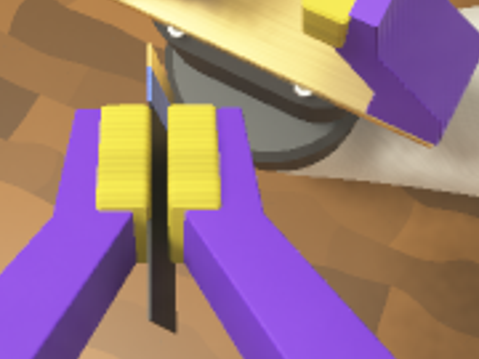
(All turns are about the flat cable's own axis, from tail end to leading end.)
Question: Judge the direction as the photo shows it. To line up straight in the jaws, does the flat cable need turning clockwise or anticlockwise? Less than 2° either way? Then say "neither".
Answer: clockwise
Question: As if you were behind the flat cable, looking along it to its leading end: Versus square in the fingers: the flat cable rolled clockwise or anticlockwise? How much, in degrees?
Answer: anticlockwise, 11°
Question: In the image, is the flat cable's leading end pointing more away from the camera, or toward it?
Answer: away
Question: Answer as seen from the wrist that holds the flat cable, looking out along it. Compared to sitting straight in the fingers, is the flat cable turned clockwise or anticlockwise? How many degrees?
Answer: anticlockwise, 11°
